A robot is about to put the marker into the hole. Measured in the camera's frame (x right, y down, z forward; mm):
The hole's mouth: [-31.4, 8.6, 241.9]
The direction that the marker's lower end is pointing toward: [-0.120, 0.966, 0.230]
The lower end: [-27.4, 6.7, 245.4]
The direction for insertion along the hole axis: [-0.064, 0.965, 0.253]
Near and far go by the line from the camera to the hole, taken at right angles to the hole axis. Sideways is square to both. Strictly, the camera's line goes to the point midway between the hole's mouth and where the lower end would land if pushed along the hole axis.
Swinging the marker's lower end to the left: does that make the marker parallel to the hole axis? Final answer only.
no
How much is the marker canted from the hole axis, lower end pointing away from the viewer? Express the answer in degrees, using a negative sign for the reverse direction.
-1
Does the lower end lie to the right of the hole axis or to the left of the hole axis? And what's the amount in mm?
right, 4.3 mm
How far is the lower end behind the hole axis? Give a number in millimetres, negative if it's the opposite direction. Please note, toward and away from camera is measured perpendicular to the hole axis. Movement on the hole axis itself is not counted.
3.5
